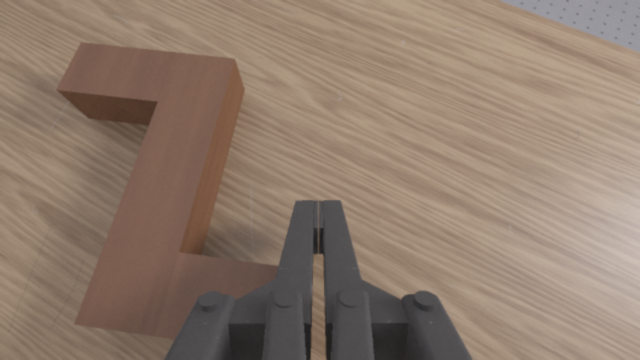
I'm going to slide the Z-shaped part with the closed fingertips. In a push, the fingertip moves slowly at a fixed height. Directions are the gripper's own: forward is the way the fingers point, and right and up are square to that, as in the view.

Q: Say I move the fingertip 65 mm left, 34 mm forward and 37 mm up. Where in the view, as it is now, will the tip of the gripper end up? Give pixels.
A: (163, 98)

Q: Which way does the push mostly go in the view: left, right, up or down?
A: left

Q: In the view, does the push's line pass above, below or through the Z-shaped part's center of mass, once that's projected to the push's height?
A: Above it

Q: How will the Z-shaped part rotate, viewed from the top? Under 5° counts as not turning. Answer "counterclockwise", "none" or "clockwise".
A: counterclockwise

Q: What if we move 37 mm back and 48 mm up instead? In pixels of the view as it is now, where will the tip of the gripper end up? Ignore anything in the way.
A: (318, 84)
